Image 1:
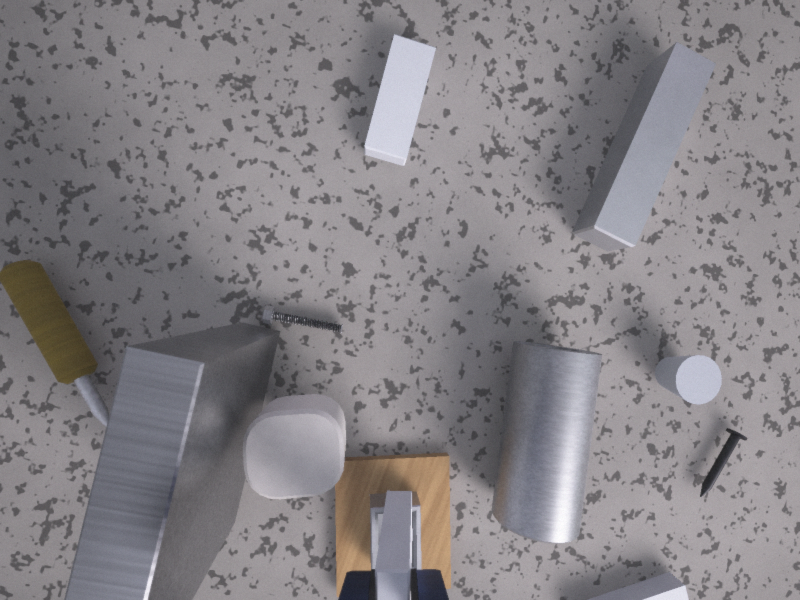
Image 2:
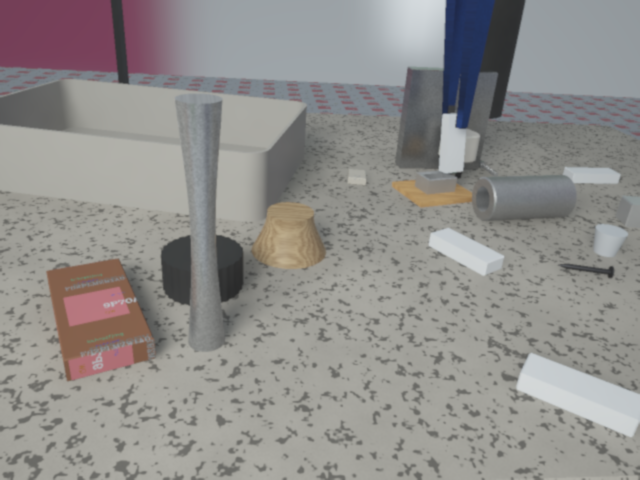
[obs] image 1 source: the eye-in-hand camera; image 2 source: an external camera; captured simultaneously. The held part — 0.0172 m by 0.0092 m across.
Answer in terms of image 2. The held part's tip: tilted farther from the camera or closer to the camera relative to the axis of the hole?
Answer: Closer

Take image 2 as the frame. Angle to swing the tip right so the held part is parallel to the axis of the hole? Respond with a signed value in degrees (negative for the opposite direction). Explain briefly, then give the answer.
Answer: Tip at [450, 171]
30 mm back along its center line: [453, 135]
If it were straight, that would be at [457, 136]
The difference has a component of 3.9 px left
At about 1.27 px/mm, that's 3.9 / 1.27 = 3.1 mm
Its rear end leans asin(3.1 / 30) = 6° that way, so its tip points right
So: -6

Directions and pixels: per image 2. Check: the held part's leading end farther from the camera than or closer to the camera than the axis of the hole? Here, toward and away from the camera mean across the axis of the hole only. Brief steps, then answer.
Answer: Image 2: tip at [450, 171], hole at [436, 174]
Image 1: tip at [399, 512], hole at [396, 542]
Let g be the gap along the axis, d the offset away from image 2's camera, and s the offset to the right in image 2
s ≈ 10.6 mm
In image 2 it looks 4.4 mm out along the axis: 0.95 g + 0.32 d = 4.4
In image 1 it looks -9.4 mm out along the axis: 0.49 g - 0.62 d - 0.61 s = -9.4
Solving: g = 2.4 mm, d = 6.6 mm
So: Farther

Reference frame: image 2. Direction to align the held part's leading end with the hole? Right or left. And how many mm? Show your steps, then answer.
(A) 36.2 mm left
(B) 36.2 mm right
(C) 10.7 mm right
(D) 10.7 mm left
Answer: Tip at [450, 171], hole at [436, 174]
Gap along the axis ≈ 2.5 mm
Pushed straight in, it lands at [450, 174]
Its miss has a component of 13.1 px right
Scale that way ≈ 1.23 px/mm
Offset = 13.1 / 1.23 = 10.7 mm
So: D
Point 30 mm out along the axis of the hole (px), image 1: [404, 595]
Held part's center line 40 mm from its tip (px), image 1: [393, 584]
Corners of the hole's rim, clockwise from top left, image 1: [378, 515], [413, 513], [414, 569], [379, 571]
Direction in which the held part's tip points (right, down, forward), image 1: [0.04, -0.03, 1.00]
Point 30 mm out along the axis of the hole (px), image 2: [442, 139]
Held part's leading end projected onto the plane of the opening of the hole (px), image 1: [399, 509]
